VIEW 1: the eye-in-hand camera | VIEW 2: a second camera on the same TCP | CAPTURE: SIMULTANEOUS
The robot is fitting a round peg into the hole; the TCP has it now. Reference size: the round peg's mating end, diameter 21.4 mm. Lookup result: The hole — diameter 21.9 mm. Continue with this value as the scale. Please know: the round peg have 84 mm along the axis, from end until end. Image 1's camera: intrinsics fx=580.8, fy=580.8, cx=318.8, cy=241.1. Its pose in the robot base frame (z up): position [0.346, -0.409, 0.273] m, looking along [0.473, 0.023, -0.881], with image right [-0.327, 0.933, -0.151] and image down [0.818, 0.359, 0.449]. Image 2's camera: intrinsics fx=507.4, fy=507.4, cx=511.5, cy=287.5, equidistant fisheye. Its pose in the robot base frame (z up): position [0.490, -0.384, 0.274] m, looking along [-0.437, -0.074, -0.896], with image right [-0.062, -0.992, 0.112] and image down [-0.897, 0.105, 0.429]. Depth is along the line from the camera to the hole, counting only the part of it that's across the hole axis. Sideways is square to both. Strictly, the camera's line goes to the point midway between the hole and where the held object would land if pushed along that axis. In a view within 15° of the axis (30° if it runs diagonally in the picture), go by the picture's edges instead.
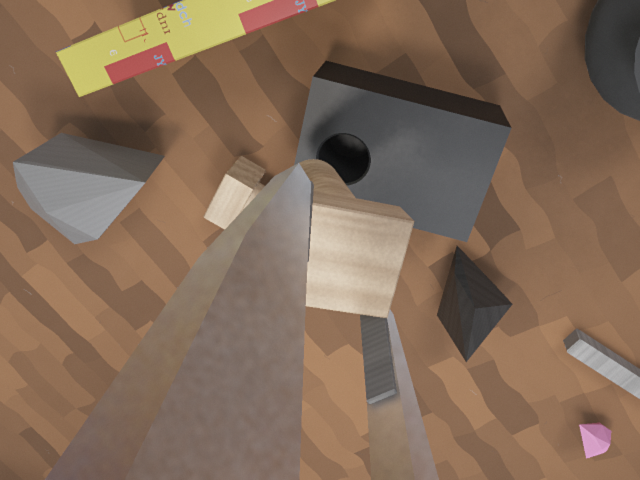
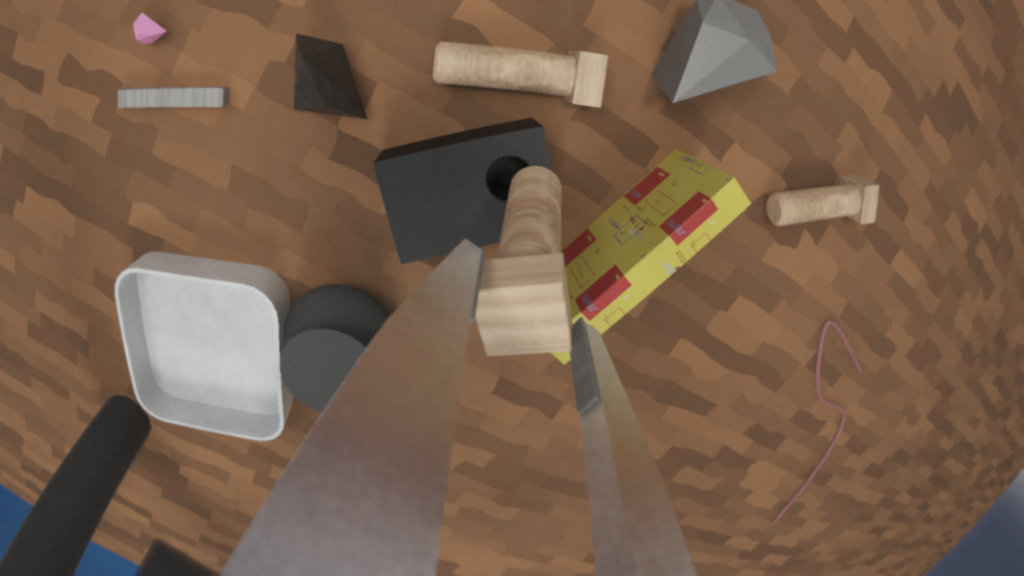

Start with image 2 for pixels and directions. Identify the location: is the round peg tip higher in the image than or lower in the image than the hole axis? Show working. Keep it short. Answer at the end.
Tip at (536, 186), hole at (510, 179)
Gap along the axis ≈ 30.7 mm
Pushed straight in, it lands at (526, 171)
Its miss has a component of 7.6 px up in the image
Scale that way ≈ 2.02 px/mm
Offset = 7.6 / 2.02 = 3.8 mm
=> Higher
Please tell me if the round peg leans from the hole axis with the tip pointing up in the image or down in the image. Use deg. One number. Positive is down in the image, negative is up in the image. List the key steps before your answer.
Tip at (536, 186)
50 mm back along its center line: (528, 255)
If it were straight, that would be at (559, 223)
The difference has a component of 33.1 px down in the image
At about 2.8 px/mm, that's 33.1 / 2.8 = 11.8 mm
Its tail end leans asin(11.8 / 50) = 14° that way, so its tip points up in the image
=> -14
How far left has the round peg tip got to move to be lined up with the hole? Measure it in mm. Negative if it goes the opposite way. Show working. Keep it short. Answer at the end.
Tip at (536, 186), hole at (510, 179)
Gap along the axis ≈ 30.7 mm
Pushed straight in, it lands at (526, 171)
Its miss has a component of 16.0 px right
Scale that way ≈ 2.07 px/mm
Offset = 16.0 / 2.07 = 7.7 mm
=> 7.7
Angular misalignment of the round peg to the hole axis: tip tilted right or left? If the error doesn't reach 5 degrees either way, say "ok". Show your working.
Tip at (536, 186)
50 mm back along its center line: (528, 255)
If it were straight, that would be at (559, 223)
The difference has a component of 28.8 px left
At about 2.94 px/mm, that's 28.8 / 2.94 = 9.8 mm
Its tail end leans asin(9.8 / 50) = 11° that way, so its tip points right
=> Right
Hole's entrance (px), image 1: (343, 159)
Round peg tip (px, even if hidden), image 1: (311, 185)
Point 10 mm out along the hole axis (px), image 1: (340, 167)
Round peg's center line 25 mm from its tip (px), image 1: (320, 202)
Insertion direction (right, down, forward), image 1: [0.15, -0.45, 0.88]
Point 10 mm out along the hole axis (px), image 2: (512, 184)
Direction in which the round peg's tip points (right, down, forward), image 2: [0.09, -0.63, 0.77]
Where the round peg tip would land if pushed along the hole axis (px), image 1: (323, 159)
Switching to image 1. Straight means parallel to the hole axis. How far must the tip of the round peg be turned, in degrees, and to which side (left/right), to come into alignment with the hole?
12 degrees, right
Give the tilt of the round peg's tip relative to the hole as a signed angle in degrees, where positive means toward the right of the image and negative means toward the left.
-12°
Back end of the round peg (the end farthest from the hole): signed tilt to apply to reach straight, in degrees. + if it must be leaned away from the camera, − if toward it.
13°
